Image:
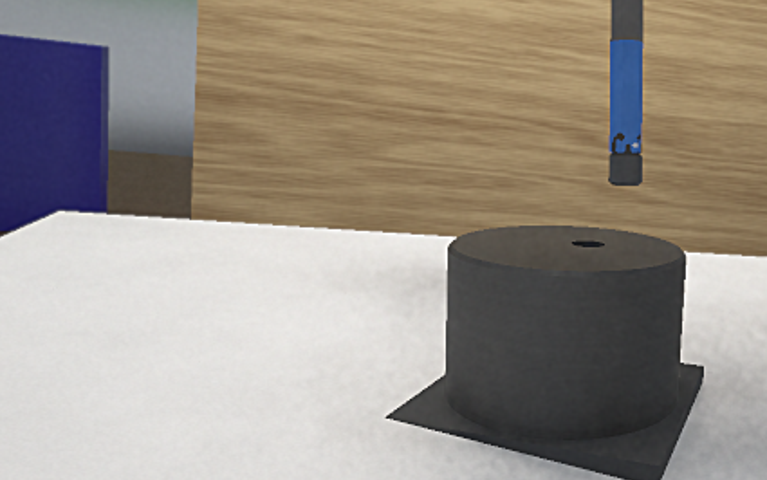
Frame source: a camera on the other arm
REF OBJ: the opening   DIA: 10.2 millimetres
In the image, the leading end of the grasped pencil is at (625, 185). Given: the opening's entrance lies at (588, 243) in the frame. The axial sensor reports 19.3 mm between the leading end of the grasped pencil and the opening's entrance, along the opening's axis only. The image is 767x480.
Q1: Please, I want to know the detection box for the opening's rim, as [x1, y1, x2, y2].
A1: [571, 240, 604, 247]
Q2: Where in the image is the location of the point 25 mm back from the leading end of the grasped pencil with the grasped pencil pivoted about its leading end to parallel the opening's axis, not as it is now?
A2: (629, 97)
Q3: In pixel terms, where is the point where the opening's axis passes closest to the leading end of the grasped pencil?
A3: (591, 180)
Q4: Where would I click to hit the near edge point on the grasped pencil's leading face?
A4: (625, 185)
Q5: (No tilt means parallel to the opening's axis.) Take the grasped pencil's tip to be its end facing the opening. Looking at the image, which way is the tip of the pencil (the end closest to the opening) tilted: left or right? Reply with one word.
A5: right
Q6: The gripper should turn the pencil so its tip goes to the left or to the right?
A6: So the tip goes to the left.
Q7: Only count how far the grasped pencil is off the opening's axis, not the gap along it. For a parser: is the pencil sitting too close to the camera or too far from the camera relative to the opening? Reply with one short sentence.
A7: It is too close to the camera.
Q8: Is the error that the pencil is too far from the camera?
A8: No
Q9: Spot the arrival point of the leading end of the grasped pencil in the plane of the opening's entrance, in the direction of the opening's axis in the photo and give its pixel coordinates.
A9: (621, 251)
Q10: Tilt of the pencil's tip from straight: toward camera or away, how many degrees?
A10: Toward, 5°
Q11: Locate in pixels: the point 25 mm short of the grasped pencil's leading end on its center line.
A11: (626, 97)
